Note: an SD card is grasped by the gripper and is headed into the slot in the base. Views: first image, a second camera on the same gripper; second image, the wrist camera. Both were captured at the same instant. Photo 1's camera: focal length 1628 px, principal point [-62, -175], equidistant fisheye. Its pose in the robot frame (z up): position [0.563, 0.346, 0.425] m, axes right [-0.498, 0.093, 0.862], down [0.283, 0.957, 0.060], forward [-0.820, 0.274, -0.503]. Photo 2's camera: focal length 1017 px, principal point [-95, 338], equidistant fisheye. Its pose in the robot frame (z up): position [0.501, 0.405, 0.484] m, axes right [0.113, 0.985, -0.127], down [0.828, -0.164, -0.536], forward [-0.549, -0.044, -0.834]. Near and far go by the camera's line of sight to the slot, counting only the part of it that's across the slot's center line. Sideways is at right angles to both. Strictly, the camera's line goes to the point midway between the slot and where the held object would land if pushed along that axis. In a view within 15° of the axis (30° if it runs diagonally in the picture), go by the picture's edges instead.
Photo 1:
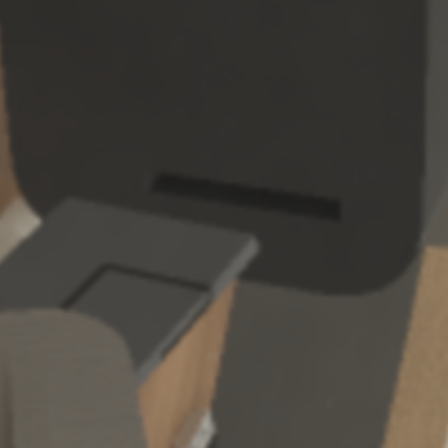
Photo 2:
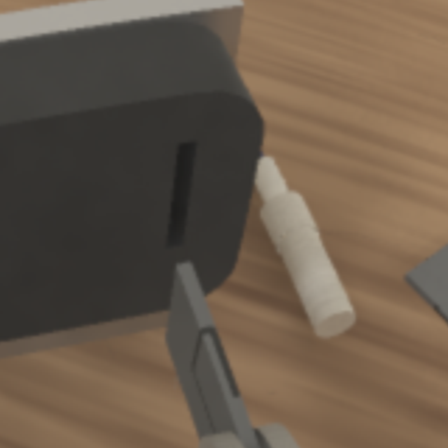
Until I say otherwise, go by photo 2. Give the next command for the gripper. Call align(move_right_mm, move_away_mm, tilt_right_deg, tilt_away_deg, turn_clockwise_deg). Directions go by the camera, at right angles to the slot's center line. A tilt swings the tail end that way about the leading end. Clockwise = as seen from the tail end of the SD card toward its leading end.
align(6.2, -1.5, -1, -8, 3)

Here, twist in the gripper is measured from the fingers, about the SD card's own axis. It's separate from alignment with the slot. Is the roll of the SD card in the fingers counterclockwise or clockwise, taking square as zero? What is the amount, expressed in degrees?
2.8° counterclockwise
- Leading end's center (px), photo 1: [160, 222]
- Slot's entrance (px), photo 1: [241, 195]
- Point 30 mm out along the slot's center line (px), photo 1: [140, 336]
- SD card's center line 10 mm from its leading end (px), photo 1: [113, 272]
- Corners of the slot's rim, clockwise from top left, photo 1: [145, 170], [341, 200], [341, 221], [146, 190]
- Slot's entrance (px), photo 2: [180, 197]
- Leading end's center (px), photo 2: [176, 302]
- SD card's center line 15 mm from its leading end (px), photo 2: [209, 394]
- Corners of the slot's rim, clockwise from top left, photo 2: [178, 143], [197, 140], [182, 245], [165, 248]
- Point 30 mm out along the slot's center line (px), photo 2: [243, 361]
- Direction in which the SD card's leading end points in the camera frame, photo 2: [-0.21, -0.87, 0.44]
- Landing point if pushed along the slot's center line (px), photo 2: [145, 217]
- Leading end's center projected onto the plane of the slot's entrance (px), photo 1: [214, 152]
